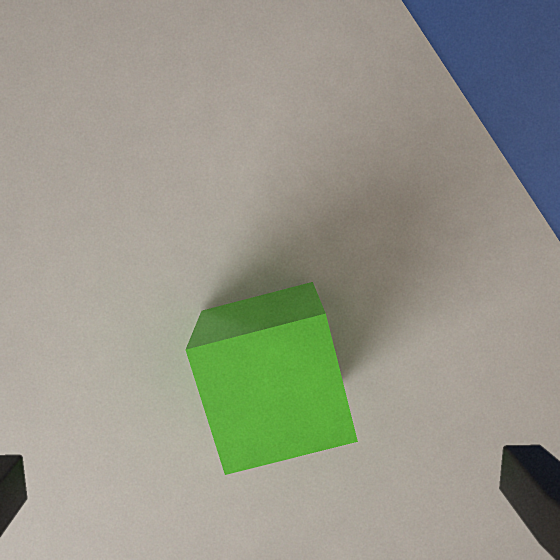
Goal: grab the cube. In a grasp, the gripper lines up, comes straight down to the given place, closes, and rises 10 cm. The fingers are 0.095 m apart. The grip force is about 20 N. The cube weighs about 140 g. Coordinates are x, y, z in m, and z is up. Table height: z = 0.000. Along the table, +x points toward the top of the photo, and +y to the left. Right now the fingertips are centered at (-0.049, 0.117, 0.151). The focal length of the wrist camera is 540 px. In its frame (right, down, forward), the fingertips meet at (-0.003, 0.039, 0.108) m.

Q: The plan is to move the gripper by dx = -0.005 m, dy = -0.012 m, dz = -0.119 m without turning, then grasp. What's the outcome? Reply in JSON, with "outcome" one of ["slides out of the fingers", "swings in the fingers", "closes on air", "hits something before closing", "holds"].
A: {"outcome": "holds"}

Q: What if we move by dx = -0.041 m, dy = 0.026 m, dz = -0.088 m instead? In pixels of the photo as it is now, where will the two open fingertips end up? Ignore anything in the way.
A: (66, 442) and (321, 437)

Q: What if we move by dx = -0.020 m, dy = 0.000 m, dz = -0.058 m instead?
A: (112, 428) and (415, 423)

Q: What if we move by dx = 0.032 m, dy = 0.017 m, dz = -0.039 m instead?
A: (10, 278) and (381, 274)

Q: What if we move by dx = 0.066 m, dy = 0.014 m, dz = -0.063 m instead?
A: (48, 142) and (381, 141)

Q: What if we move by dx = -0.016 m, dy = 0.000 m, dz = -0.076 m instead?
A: (127, 390) and (403, 386)
